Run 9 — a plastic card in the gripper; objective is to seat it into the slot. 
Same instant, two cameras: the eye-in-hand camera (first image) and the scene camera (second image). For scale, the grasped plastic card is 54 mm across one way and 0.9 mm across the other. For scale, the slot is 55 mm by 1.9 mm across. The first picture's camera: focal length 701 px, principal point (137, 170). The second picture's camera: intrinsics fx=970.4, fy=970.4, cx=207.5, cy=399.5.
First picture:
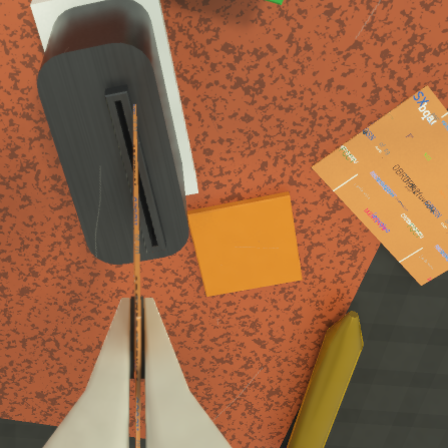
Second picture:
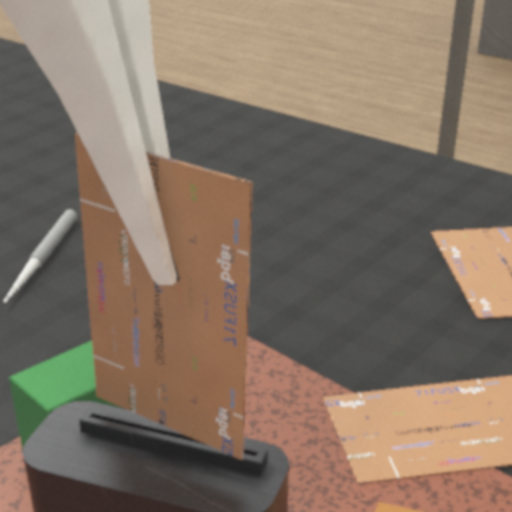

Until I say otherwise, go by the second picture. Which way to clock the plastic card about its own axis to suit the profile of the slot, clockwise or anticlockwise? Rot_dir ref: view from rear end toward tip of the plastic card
Anticlockwise
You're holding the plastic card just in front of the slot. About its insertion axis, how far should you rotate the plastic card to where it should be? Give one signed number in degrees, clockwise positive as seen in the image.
-12.4°
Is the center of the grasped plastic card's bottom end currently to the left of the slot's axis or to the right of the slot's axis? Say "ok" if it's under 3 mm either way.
ok
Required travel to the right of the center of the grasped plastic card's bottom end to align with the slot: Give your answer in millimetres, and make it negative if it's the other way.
+1.2
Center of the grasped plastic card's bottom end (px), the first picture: (134, 181)
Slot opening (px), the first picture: (137, 178)
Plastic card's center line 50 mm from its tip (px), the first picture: (136, 292)
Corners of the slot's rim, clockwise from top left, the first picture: (114, 103), (121, 102), (157, 244), (152, 245)
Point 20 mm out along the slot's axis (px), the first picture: (137, 215)
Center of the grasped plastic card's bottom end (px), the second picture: (167, 426)
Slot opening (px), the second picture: (171, 434)
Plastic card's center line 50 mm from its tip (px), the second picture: (162, 282)
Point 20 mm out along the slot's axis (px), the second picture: (168, 380)
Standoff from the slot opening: 3.2 mm
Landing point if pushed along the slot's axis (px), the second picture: (167, 434)
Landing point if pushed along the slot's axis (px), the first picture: (134, 176)
